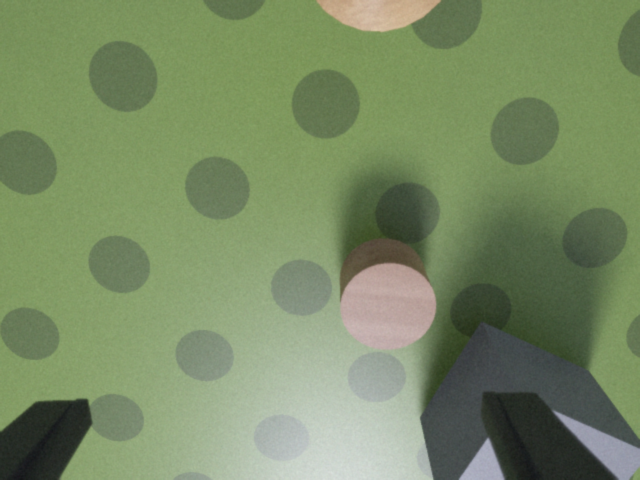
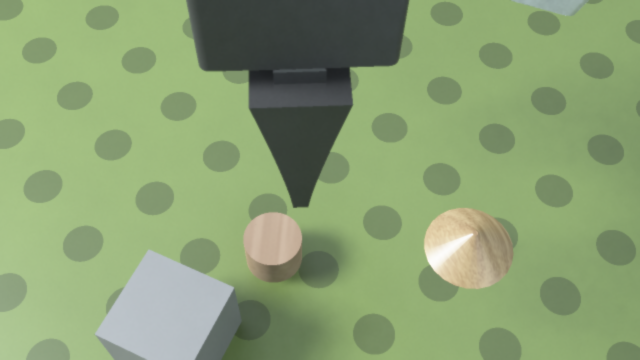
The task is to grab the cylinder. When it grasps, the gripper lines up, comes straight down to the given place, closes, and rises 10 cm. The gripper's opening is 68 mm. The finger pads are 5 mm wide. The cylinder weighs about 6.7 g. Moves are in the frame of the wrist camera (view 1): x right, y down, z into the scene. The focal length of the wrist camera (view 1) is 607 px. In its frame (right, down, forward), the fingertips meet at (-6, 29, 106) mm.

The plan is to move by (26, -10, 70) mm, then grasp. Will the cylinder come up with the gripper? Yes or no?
Yes

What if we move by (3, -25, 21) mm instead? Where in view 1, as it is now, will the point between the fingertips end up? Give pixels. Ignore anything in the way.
(303, 260)

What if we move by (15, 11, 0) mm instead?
(368, 472)

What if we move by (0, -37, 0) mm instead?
(284, 195)
